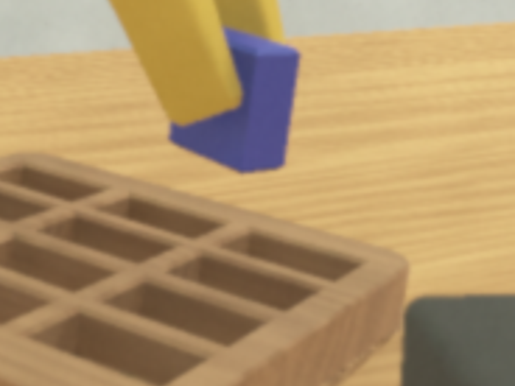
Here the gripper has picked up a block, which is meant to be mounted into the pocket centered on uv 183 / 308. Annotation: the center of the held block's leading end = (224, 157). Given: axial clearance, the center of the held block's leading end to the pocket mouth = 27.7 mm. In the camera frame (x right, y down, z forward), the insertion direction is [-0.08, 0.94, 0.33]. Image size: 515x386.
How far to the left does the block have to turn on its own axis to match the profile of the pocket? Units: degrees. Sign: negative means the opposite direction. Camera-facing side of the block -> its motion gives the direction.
-21
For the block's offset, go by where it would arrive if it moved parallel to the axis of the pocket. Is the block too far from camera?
Yes
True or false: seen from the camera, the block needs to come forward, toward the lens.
True
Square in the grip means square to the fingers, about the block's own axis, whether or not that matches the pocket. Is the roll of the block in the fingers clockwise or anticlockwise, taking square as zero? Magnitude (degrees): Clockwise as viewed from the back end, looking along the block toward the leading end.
21° clockwise
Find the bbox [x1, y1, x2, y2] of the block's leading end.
[174, 141, 276, 174]
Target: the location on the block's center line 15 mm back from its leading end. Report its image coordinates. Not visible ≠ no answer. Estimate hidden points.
(234, 76)
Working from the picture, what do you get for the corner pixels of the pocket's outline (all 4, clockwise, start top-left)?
(97, 299), (145, 277), (269, 318), (225, 344)
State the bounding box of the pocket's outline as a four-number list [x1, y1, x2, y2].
[97, 277, 269, 344]
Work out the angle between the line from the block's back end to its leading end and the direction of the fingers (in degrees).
29
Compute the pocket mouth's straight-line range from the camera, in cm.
22.0 cm
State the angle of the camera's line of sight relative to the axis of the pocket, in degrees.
68
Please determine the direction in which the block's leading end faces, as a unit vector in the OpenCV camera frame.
[-0.08, 0.94, 0.33]
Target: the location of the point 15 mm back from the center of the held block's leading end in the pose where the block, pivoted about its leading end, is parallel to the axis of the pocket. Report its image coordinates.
(234, 76)
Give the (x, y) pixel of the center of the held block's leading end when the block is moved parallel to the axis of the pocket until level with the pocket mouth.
(206, 296)
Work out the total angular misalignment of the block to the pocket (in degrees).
0
